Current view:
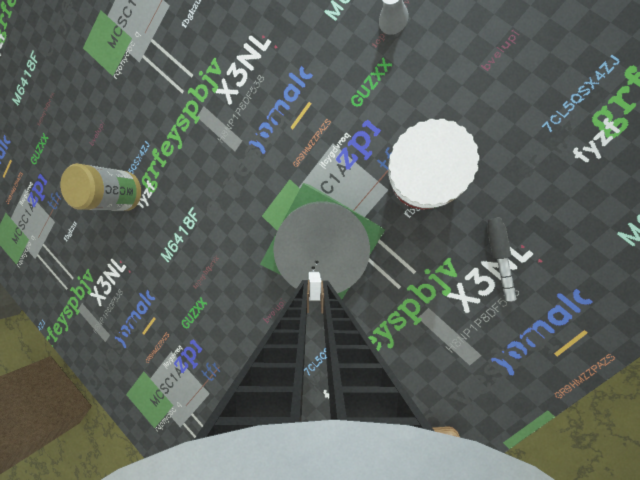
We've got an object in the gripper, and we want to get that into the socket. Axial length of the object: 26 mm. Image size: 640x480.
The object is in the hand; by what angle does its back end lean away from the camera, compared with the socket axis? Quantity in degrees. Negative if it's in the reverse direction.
-2
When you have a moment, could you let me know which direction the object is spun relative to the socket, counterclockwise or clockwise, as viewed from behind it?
Counterclockwise
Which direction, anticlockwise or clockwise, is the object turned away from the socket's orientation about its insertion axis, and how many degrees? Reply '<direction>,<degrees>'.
anticlockwise,27
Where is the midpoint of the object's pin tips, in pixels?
(312, 275)
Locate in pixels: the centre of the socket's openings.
(314, 265)
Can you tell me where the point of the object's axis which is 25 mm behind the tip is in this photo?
(315, 290)
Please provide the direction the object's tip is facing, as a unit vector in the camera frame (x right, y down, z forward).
[-0.08, -0.21, 0.97]
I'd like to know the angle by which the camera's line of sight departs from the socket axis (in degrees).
19 degrees
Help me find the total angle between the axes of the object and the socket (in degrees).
5 degrees
